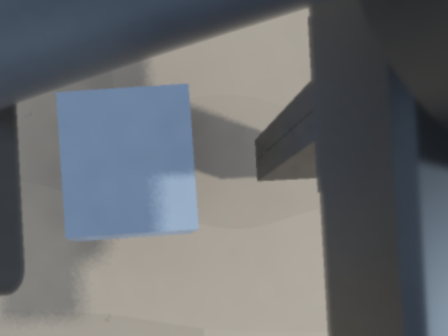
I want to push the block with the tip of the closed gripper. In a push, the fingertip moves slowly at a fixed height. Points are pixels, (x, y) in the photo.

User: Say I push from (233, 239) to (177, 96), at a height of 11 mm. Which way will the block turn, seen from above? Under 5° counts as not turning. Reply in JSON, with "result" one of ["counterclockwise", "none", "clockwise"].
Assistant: {"result": "counterclockwise"}
